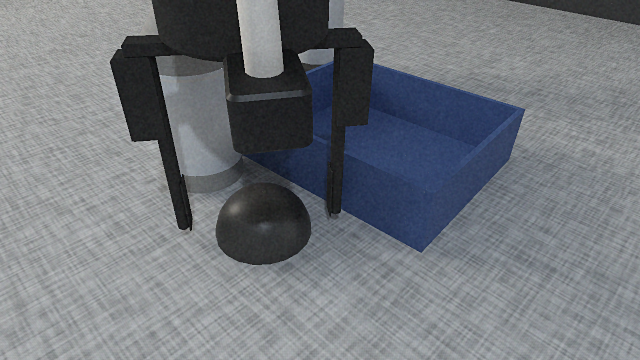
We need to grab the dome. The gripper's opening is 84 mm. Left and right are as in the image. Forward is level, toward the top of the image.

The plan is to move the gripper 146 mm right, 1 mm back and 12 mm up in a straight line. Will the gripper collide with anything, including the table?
Yes.
